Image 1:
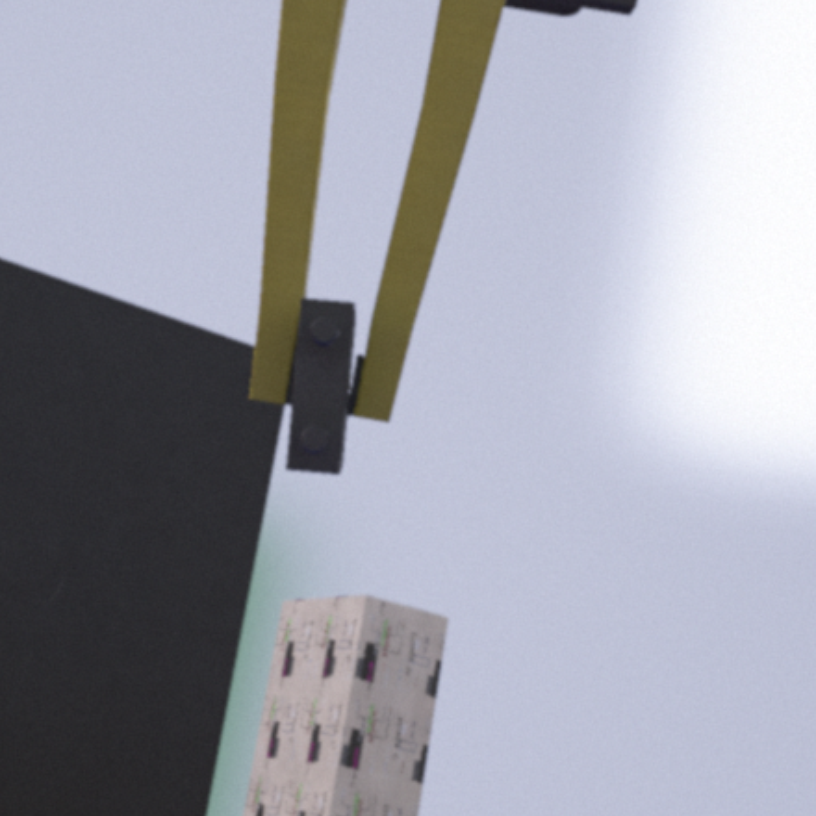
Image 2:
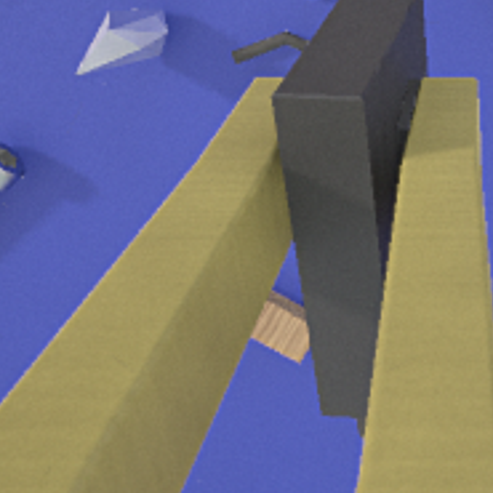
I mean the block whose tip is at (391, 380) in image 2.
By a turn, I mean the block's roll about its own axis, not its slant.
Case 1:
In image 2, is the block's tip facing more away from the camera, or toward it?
Away
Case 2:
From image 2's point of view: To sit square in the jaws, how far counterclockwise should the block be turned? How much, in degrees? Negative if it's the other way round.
5
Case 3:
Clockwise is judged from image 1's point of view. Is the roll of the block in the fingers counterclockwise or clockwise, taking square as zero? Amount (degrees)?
5° counterclockwise
